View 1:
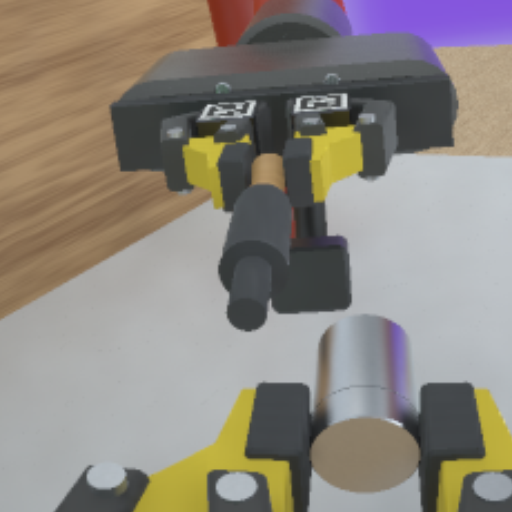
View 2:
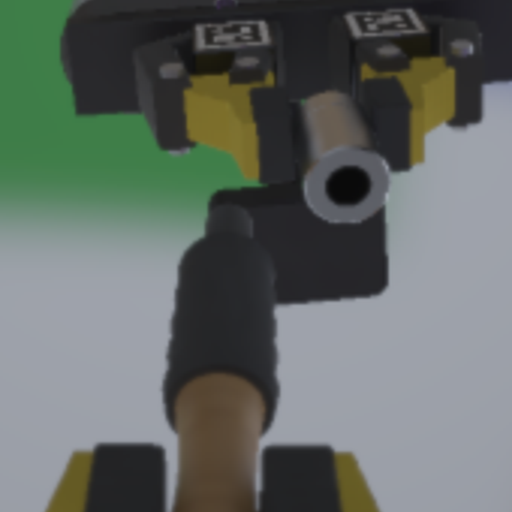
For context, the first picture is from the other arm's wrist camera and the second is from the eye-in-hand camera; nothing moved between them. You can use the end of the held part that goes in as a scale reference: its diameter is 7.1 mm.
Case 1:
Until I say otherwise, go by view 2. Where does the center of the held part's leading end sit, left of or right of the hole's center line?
Left
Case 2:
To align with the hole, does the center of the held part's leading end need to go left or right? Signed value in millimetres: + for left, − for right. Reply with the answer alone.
-20.0
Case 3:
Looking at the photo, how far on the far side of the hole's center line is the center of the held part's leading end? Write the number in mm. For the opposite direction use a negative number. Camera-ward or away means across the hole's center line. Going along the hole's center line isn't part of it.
-5.0
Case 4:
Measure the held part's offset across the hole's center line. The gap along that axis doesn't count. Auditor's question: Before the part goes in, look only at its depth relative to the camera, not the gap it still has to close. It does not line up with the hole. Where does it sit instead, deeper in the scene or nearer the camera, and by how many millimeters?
Nearer the camera, 5.0 mm
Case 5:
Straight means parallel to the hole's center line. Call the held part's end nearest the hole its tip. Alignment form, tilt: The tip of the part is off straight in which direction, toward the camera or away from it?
The tip is off straight by 4.1° away from the camera.
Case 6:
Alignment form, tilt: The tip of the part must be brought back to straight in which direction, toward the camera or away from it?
The tip must be brought back 4.1° toward the camera.
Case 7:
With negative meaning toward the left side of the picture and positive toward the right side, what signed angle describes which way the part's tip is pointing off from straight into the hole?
+2.8°
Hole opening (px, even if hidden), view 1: [365, 351]
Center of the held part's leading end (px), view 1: [246, 314]
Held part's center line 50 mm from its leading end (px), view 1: [264, 206]
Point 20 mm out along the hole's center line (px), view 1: [365, 285]
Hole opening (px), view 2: [348, 186]
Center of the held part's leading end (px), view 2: [228, 223]
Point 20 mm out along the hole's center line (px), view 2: [367, 246]
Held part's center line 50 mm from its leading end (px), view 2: [219, 415]
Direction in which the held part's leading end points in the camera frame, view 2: [0.02, -0.24, 0.97]
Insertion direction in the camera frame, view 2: [-0.04, -0.30, 0.95]
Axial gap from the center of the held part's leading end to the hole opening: 13.3 mm
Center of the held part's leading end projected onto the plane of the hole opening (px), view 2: [225, 184]
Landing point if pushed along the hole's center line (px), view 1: [235, 360]
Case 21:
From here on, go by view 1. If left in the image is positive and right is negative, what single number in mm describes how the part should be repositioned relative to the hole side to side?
-20.0 mm
